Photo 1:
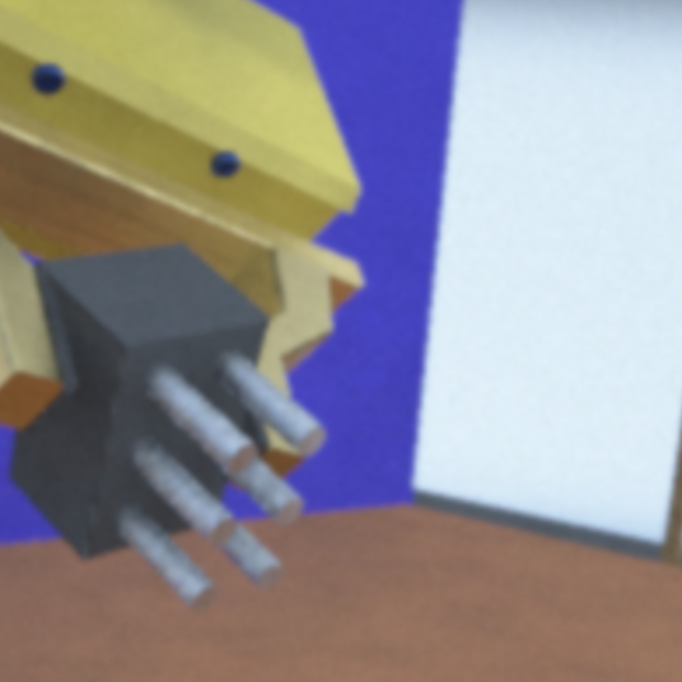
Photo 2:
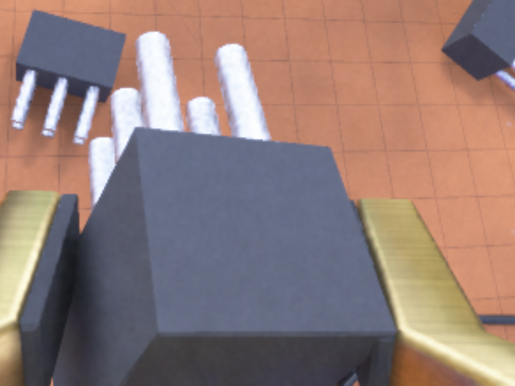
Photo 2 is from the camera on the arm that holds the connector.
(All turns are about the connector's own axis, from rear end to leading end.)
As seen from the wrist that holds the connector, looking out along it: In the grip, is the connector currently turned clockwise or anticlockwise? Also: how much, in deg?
22° clockwise
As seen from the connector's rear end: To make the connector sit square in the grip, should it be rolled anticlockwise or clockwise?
Anticlockwise
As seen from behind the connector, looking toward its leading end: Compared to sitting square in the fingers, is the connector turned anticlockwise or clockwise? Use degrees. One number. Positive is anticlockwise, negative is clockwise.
-22
